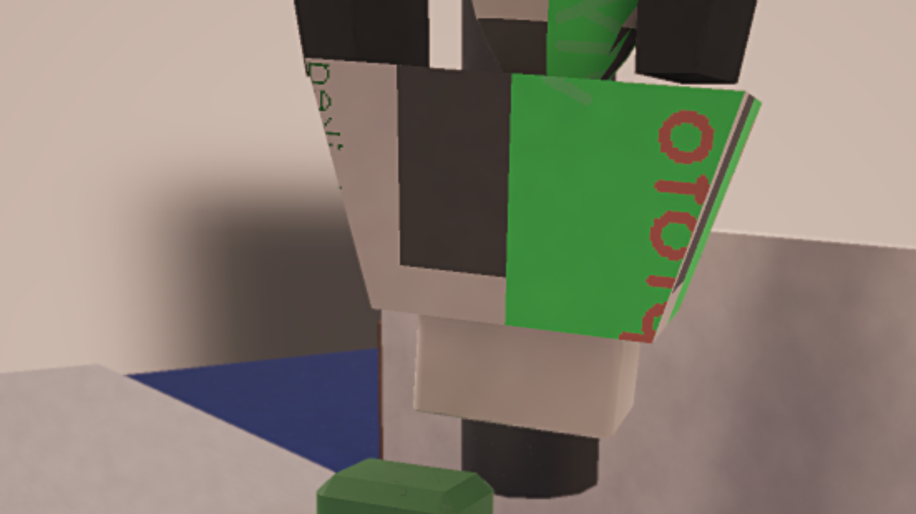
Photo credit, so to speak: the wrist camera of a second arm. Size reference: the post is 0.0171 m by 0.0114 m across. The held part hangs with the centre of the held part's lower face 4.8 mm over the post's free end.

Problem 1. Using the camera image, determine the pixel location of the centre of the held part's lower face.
[526, 408]
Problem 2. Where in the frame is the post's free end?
[405, 473]
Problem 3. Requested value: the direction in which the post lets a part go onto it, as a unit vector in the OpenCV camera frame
[-0.02, 0.97, 0.25]
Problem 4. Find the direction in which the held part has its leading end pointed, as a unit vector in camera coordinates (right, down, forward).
[-0.08, 0.96, 0.28]
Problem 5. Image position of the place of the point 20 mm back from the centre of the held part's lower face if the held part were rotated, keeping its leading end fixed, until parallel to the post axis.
[530, 232]
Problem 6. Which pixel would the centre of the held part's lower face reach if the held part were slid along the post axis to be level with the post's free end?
[525, 448]
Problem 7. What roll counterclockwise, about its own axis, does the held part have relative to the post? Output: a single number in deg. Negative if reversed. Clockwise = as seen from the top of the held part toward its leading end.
9.1
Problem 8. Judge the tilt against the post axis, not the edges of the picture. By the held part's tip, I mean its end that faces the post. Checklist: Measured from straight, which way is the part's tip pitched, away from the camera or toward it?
The tip is pitched 1.7° away from the camera.
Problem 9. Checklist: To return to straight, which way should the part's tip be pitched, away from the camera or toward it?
The tip should be pitched 1.7° toward the camera.
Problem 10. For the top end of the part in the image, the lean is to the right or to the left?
right
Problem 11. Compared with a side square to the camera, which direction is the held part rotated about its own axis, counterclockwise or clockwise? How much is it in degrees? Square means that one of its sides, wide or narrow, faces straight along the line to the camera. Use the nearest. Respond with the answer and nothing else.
12.5° clockwise
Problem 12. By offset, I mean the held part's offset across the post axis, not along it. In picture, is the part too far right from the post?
Yes
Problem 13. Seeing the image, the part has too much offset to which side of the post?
The right
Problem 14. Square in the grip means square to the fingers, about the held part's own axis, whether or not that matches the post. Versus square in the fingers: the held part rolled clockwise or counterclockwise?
Counterclockwise
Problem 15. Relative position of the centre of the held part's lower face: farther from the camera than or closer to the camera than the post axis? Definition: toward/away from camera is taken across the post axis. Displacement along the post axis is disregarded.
Farther
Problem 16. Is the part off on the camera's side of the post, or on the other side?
the other side
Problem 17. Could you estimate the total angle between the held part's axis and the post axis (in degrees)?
3.9
